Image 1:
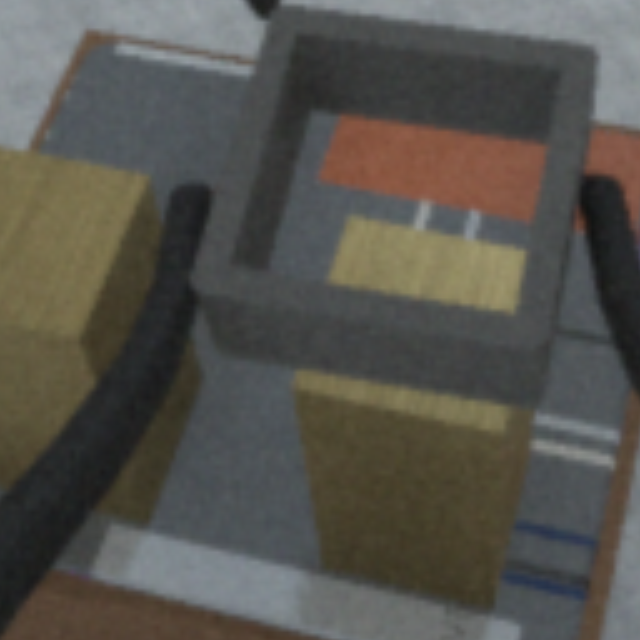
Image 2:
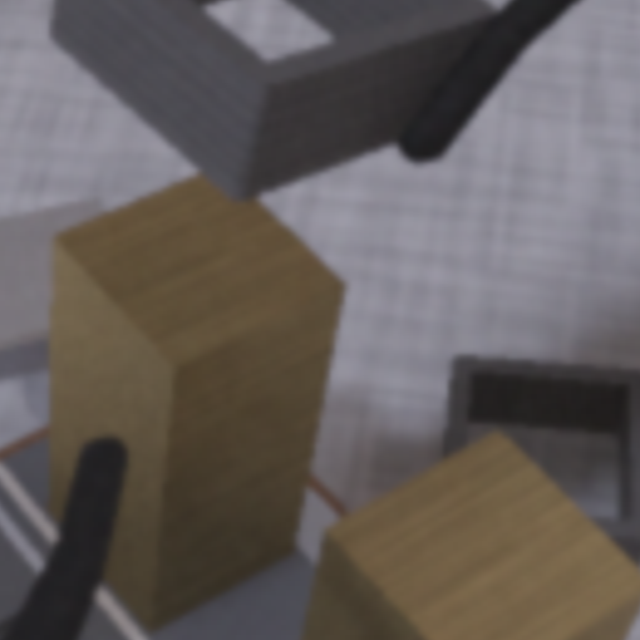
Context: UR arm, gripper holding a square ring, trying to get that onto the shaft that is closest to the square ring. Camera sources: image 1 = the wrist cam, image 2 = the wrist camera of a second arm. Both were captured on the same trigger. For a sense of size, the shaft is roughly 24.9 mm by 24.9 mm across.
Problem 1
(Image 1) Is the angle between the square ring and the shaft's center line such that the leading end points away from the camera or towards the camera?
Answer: Away
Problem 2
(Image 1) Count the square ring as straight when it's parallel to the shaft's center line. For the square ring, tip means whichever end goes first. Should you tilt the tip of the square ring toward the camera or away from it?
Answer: toward
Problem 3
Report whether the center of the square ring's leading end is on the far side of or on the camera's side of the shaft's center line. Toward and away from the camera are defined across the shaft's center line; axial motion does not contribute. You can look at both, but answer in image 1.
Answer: Camera's side
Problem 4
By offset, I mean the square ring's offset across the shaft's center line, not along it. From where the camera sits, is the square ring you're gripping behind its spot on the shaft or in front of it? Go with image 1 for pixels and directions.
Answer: In front
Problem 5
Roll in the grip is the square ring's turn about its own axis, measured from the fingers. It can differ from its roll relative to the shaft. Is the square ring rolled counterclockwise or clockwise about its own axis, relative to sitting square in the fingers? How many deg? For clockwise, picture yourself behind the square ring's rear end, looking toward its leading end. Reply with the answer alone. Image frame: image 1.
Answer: 13° clockwise
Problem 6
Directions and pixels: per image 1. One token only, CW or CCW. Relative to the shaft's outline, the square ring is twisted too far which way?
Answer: CCW
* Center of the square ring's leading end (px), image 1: (407, 237)
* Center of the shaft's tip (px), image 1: (422, 319)
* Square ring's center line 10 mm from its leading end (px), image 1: (402, 188)
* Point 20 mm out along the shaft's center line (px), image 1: (419, 223)
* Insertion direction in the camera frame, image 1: [0.06, 0.56, 0.82]
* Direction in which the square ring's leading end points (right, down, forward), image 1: [0.09, 0.47, 0.88]
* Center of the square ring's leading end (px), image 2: (255, 75)
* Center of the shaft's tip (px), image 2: (199, 258)
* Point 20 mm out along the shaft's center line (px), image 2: (213, 128)
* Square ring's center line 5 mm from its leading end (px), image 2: (264, 38)
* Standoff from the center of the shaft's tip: 25.0 mm
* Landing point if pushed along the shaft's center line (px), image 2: (234, 241)
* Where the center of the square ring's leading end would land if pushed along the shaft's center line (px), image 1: (412, 358)
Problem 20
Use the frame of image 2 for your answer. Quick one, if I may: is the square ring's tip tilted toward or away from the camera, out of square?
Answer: Toward
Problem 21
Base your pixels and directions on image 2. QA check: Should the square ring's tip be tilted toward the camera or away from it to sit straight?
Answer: The tip should be tilted 4° away from the camera.
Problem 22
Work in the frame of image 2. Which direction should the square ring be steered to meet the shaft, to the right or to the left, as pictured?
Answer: It should be steered to the left.
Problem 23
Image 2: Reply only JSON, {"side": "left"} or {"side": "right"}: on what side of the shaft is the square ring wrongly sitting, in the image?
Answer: {"side": "right"}
